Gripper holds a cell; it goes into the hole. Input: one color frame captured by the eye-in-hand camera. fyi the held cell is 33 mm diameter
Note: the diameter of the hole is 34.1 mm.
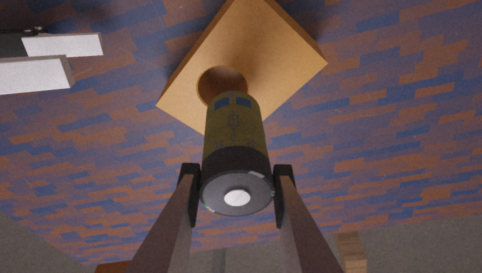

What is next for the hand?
Swing the cell's tail end 4° to the left, pivoting on its tip. Move the cell 8.5 mm to the left and 1.0 mm nearer to the camera. Then slide it straight in.
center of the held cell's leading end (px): (233, 113)
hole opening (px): (222, 90)
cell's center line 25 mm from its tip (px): (234, 140)
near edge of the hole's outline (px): (224, 66)
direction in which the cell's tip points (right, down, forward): [-0.05, -0.65, 0.76]
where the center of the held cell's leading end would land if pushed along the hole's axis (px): (235, 92)
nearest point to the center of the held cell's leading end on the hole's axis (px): (219, 111)
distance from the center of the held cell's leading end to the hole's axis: 8.6 mm
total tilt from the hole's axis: 4°
